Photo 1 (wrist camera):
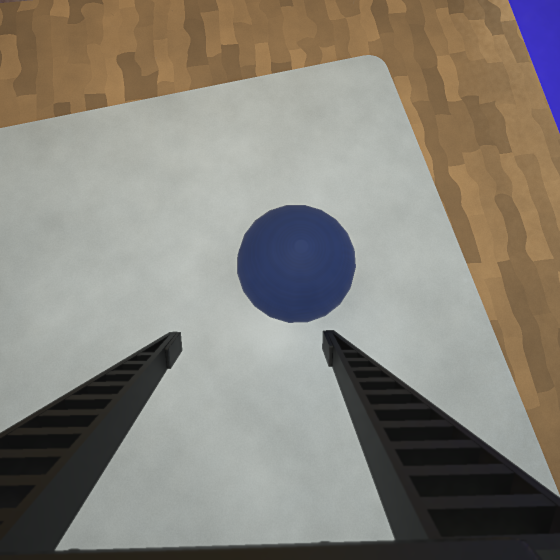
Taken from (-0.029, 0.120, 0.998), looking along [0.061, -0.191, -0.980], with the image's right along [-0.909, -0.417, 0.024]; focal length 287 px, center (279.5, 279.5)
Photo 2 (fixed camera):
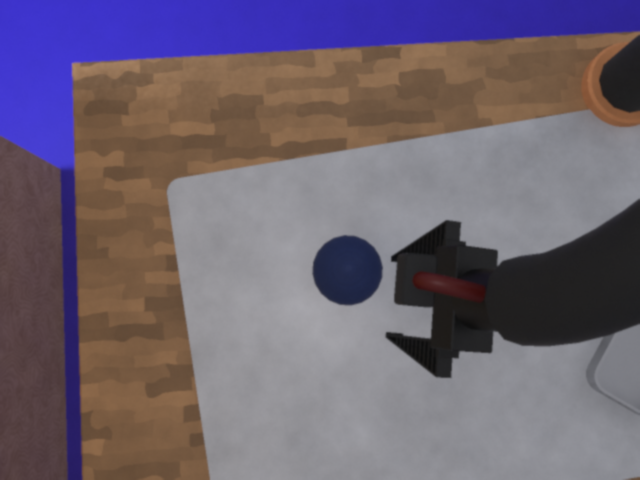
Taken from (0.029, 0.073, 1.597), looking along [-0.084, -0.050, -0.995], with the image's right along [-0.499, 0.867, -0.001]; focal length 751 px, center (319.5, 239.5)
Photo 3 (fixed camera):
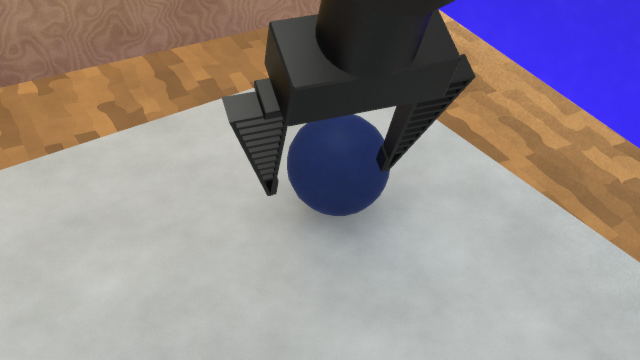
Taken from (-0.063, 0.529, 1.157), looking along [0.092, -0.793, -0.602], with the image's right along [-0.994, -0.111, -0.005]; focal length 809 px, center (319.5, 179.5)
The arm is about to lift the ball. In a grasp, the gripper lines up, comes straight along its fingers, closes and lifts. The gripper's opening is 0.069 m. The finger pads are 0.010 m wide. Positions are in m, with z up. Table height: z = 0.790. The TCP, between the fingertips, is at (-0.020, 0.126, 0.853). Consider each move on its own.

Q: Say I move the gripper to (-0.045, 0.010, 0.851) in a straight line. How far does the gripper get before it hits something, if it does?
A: About 0.057 m

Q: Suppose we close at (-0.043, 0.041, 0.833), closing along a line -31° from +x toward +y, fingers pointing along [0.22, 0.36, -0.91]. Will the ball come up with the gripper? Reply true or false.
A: false

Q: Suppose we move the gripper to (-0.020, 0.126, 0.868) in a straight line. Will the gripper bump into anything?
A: No.

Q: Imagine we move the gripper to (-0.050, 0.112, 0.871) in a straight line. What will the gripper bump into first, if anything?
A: Nothing
